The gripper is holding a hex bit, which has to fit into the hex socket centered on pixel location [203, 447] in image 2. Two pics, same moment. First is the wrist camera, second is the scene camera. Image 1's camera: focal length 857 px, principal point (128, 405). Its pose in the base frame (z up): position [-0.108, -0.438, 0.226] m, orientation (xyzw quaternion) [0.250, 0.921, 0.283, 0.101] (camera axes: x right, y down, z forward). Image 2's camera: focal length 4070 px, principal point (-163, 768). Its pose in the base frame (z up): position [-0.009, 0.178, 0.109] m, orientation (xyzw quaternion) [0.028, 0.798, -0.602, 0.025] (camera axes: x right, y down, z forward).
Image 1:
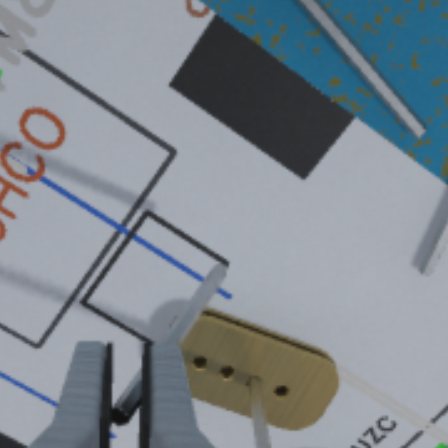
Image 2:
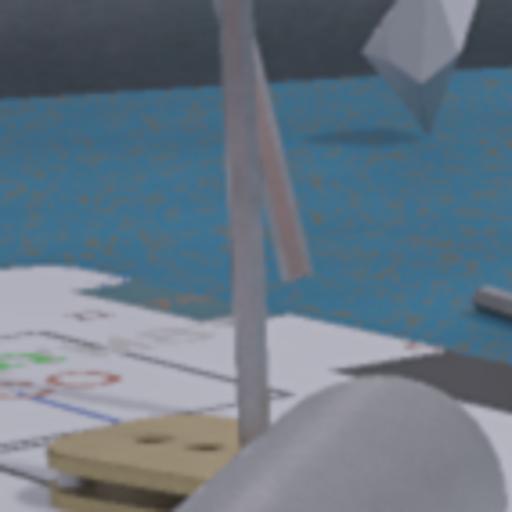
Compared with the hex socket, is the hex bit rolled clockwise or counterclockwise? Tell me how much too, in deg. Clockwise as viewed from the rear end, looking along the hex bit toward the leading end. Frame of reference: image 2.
Hard to tell from this view: somewhere between 0 degrees and 50 degrees counterclockwise. A closer look or another angle would help.
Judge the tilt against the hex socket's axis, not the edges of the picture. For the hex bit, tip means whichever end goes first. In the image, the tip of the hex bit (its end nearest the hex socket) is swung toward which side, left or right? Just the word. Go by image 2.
right
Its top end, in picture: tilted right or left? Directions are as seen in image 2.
left
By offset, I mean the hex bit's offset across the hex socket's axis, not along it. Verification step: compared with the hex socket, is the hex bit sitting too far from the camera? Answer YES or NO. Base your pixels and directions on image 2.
YES
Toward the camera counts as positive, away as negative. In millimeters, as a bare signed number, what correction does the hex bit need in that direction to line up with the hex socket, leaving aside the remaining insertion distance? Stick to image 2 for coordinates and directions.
38.9
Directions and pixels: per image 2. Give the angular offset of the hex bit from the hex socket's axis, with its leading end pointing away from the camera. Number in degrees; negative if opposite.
-12
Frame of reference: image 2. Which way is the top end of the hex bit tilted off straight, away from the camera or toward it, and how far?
Away from the camera, 12 degrees
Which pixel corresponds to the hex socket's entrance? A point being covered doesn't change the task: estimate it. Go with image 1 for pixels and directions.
(227, 373)
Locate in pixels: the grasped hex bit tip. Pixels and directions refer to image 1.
(220, 270)
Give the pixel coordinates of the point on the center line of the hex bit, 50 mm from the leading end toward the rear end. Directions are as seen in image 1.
(169, 344)
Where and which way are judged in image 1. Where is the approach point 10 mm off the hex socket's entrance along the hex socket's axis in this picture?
(229, 391)
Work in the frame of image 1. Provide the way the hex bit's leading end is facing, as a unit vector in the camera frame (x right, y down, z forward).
[0.31, -0.45, 0.84]
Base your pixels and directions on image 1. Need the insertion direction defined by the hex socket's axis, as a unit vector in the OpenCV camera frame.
[0.05, -0.57, 0.82]
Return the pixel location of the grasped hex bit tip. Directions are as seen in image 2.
(298, 278)
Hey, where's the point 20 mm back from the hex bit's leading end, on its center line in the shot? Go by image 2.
(260, 127)
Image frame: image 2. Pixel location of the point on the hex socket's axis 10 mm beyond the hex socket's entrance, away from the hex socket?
(199, 366)
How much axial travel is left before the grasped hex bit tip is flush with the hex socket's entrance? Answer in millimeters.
13.4 mm
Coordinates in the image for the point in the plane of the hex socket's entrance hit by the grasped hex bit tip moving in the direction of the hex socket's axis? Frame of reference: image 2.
(302, 380)
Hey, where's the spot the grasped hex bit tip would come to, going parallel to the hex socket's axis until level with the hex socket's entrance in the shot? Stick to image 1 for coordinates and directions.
(218, 248)
